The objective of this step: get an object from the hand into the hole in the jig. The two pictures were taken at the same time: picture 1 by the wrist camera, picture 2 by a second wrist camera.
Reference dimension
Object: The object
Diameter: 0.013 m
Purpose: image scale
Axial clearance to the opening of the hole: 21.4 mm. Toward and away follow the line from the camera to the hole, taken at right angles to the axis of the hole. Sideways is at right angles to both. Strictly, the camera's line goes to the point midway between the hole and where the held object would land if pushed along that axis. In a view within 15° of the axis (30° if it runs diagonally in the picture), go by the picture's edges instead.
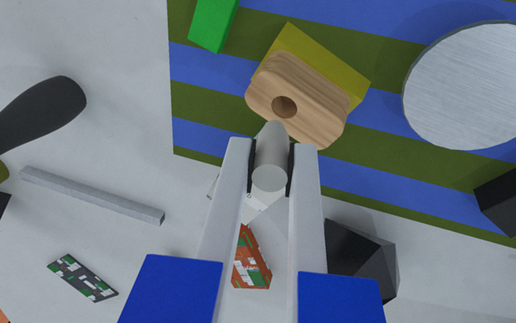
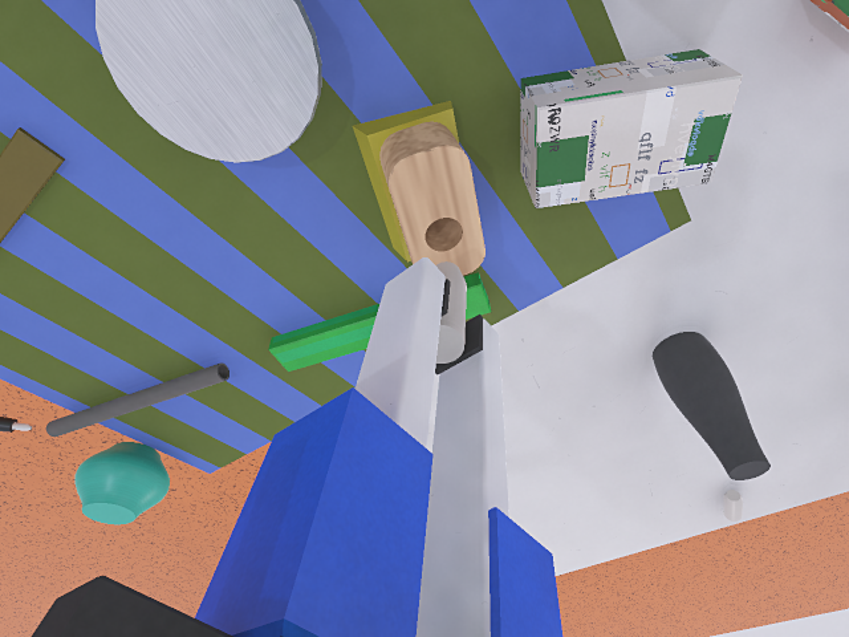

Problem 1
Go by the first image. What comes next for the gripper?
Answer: Tilt the object's back end 11° to the left and 14° further from the camera, pivoting on its tip. Shift the object 0.5 mm to the left and 4.3 mm further from the camera. Then guide it straight in.
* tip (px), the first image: x=274, y=128
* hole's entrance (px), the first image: x=284, y=107
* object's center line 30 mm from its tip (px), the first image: x=270, y=169
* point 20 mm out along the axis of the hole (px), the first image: x=271, y=132
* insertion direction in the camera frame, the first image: [0.34, -0.67, 0.66]
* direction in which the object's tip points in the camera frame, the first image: [0.09, -0.59, 0.80]
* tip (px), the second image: x=446, y=274
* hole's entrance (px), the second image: x=444, y=234
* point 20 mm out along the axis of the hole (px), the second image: x=458, y=267
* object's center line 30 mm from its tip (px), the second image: x=440, y=332
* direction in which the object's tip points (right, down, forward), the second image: [0.09, -0.59, 0.80]
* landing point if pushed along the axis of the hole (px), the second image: x=432, y=239
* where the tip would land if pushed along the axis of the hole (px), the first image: x=288, y=101
